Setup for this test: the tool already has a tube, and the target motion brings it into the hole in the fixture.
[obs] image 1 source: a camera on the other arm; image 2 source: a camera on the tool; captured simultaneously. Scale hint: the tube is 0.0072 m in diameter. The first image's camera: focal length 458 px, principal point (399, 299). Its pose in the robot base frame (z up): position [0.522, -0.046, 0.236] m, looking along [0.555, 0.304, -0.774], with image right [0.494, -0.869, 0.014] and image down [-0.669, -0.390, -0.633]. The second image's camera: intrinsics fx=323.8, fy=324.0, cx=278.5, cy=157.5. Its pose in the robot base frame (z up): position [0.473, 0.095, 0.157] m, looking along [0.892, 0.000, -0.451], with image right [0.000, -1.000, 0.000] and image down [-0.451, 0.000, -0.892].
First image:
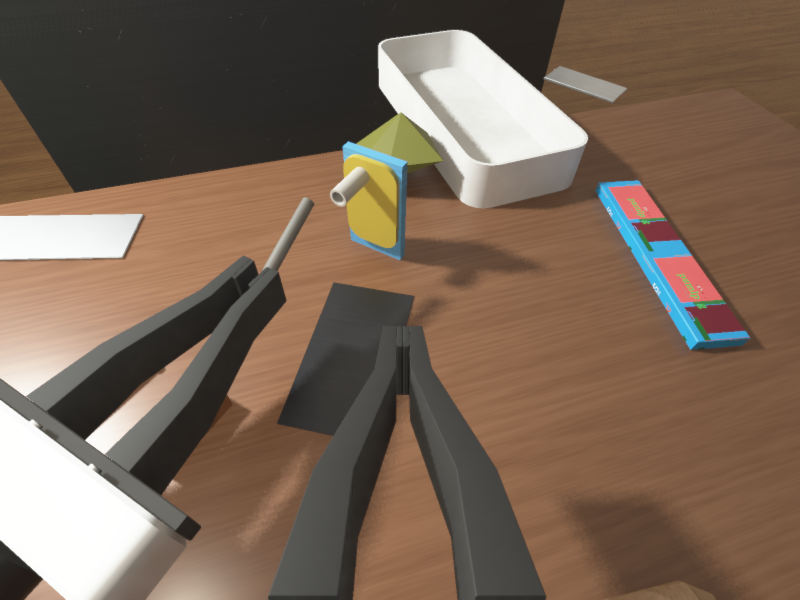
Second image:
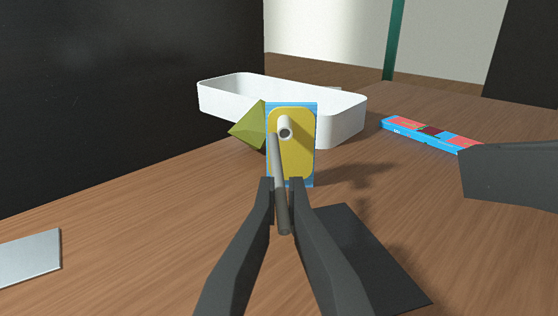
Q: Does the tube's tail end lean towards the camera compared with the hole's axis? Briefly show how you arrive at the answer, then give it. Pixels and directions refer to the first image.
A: If it were straight, the tube would be seen about 55° from end-on
It's seen about 66° from end-on
Its tail end leans 66 - 55 = 11° away from the camera, so its tip points towards the camera
Answer: no
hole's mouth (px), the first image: (337, 198)
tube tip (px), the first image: (308, 201)
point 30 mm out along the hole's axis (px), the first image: (306, 227)
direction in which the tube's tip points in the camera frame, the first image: [0.39, -0.87, 0.31]
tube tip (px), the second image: (272, 136)
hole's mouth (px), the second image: (284, 133)
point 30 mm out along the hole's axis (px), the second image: (285, 151)
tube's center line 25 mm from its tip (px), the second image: (276, 162)
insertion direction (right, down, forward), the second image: [0.00, -0.45, 0.89]
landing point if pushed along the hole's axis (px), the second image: (273, 127)
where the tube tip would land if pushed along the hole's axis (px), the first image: (324, 186)
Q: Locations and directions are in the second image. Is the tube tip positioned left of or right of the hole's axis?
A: left
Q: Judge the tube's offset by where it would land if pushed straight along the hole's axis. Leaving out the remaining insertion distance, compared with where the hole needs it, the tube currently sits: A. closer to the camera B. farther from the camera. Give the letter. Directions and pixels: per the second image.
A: A
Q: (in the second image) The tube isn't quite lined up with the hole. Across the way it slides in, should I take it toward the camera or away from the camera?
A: away
